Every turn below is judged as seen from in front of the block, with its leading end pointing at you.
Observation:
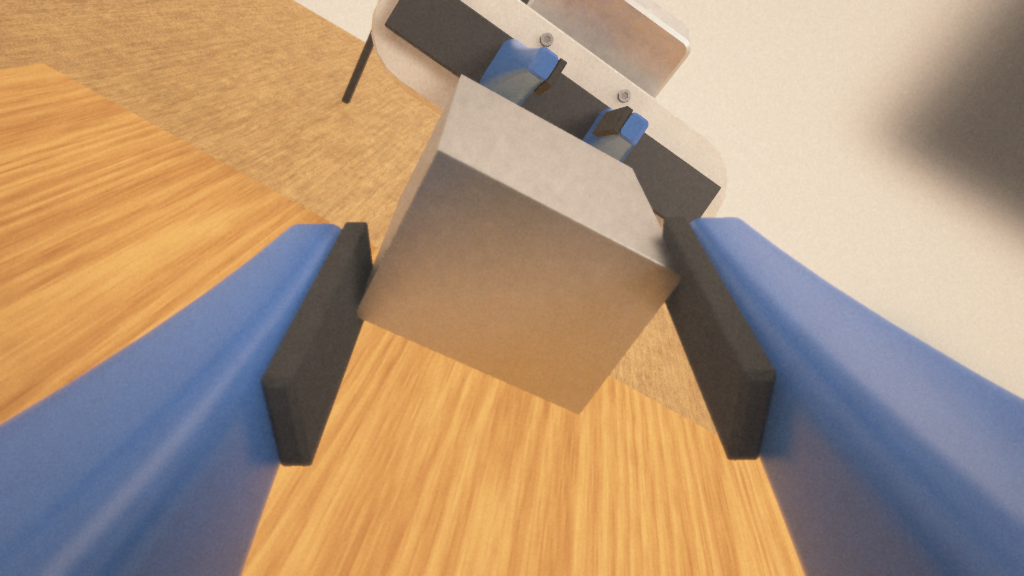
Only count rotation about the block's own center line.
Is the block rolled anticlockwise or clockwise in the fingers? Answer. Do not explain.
anticlockwise
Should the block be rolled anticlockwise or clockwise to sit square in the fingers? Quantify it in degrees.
30 deg clockwise
